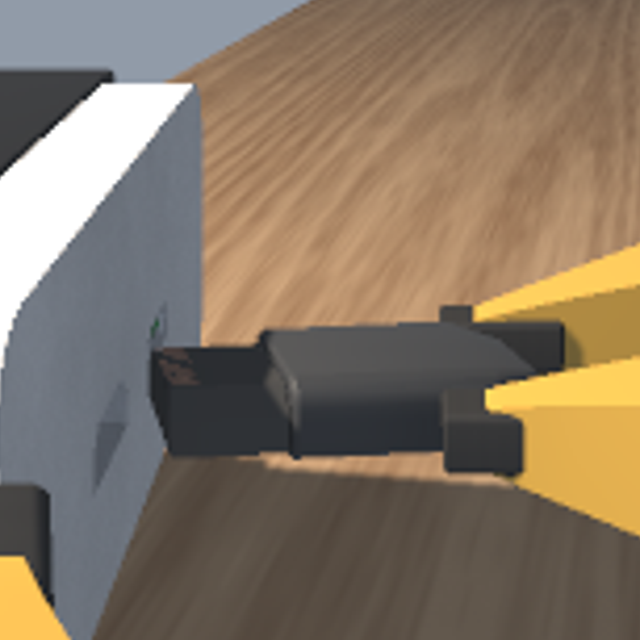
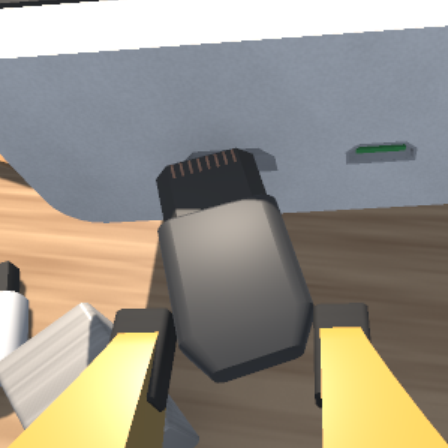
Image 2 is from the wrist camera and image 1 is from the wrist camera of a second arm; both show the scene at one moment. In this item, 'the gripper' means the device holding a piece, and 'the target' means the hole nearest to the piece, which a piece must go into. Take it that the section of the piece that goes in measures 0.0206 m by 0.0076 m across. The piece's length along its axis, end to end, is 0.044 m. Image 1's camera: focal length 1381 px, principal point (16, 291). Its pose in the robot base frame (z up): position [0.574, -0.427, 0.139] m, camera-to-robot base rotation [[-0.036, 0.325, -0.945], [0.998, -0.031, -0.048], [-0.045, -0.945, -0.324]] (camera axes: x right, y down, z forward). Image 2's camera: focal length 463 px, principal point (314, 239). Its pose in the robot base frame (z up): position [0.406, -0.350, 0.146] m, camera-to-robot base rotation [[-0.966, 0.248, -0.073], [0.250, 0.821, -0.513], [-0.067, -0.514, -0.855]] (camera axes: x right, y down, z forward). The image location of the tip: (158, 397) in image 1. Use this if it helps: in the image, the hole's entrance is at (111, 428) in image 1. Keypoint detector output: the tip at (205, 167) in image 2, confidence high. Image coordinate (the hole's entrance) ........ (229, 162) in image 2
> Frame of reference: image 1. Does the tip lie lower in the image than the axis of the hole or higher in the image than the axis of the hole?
higher
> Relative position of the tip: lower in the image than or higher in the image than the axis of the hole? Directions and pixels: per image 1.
higher
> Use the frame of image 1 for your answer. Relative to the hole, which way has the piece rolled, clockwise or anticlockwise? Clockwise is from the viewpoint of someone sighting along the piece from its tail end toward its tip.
clockwise
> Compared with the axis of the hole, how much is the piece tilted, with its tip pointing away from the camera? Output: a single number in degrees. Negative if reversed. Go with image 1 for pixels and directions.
-16
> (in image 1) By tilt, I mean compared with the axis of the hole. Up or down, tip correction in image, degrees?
Up 7°
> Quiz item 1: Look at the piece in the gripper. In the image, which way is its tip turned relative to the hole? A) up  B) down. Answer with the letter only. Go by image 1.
B
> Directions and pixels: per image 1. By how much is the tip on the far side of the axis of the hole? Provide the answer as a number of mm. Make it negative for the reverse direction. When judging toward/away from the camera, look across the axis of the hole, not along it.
-5.5
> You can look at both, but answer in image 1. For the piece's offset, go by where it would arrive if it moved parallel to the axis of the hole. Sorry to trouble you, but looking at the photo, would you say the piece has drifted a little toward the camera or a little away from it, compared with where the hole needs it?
toward
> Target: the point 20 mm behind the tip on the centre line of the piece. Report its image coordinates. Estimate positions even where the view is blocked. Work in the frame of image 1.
(320, 389)
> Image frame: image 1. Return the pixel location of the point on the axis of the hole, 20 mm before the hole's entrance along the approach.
(270, 440)
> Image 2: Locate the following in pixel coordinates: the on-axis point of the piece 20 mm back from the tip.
(226, 245)
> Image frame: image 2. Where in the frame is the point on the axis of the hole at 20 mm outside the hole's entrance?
(222, 236)
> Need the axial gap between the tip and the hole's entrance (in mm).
6.7
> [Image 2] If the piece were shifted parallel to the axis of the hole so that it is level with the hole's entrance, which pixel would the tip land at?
(208, 144)
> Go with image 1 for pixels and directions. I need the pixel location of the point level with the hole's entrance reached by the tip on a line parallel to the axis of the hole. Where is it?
(105, 393)
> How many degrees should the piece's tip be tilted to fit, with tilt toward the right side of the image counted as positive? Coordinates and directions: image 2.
16°
